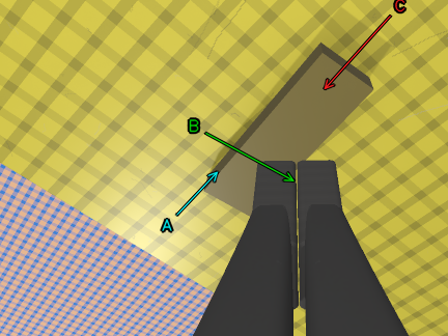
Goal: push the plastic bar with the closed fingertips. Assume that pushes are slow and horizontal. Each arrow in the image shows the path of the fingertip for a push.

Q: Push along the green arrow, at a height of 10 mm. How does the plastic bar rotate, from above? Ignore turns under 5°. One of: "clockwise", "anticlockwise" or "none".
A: anticlockwise
